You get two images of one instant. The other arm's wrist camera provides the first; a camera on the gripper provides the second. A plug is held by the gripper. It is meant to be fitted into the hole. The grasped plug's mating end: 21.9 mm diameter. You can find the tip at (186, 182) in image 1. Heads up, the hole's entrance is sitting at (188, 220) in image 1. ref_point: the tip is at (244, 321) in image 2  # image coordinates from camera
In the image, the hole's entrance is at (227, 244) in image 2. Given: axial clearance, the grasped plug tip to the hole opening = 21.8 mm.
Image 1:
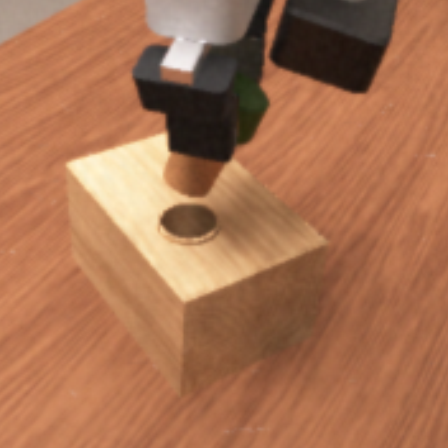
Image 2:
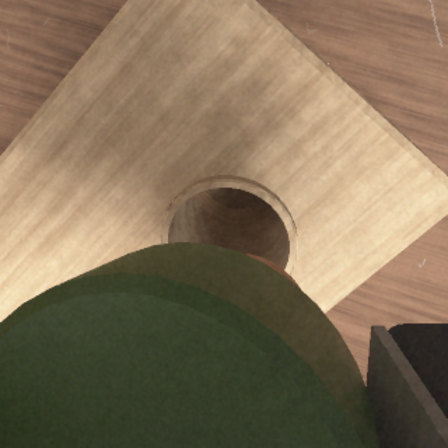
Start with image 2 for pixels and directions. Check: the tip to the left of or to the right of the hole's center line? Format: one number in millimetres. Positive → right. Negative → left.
4
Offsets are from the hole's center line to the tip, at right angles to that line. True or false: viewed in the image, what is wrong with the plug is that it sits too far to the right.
True
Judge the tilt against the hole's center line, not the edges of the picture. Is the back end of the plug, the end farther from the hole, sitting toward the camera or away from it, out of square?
Toward the camera
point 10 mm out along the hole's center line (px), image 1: (189, 200)
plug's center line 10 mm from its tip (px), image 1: (195, 161)
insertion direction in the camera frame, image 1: [-0.03, 0.81, 0.59]
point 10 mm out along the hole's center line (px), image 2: (223, 273)
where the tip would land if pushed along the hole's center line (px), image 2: (248, 248)
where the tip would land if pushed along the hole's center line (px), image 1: (184, 226)
